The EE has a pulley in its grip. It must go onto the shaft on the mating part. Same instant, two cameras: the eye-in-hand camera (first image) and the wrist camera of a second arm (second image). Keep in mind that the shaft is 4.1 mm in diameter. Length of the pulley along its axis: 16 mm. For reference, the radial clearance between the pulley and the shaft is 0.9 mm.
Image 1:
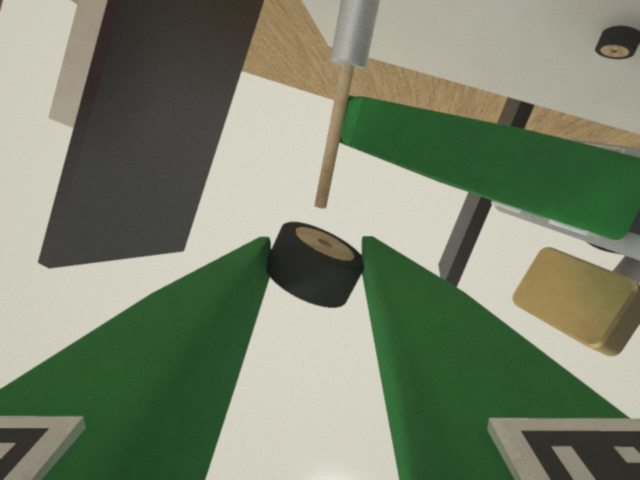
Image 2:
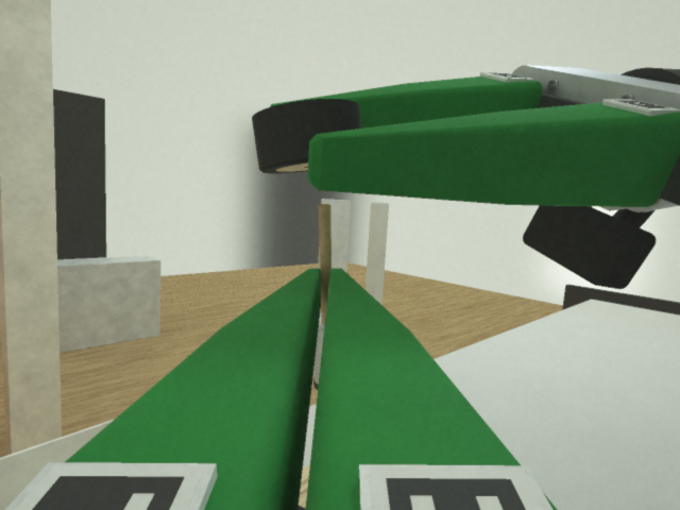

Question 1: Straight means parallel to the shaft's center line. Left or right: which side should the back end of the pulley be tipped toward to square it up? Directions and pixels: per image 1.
Right
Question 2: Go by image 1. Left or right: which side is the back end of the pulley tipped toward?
Left
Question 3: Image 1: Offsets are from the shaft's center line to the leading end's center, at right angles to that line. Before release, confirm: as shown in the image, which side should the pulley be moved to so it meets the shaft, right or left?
Left
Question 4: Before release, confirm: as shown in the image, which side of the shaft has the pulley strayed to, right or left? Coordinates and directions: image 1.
Right
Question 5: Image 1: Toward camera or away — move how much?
5.7 mm toward the camera.
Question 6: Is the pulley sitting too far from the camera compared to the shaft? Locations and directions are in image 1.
Yes
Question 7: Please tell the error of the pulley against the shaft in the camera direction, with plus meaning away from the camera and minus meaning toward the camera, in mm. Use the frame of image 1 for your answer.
+5.7 mm
